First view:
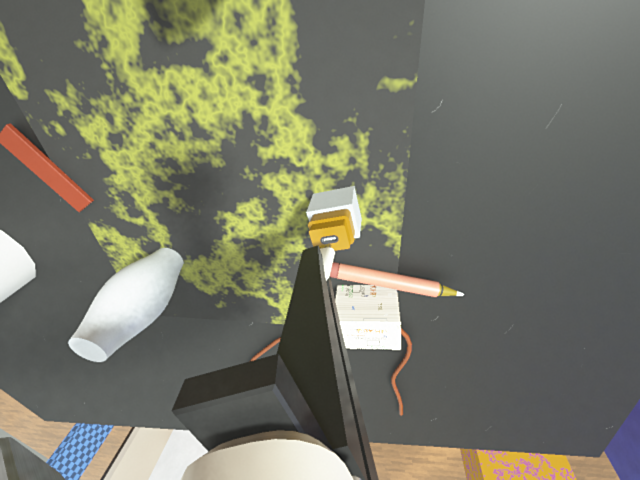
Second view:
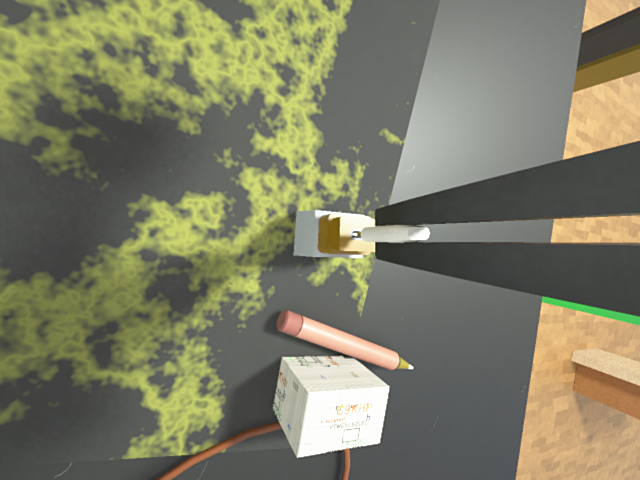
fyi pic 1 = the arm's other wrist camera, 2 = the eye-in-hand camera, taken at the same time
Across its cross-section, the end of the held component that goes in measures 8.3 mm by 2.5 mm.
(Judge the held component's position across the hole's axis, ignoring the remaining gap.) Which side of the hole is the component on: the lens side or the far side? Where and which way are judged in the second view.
the lens side
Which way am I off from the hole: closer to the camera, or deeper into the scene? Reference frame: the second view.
Closer to the camera.
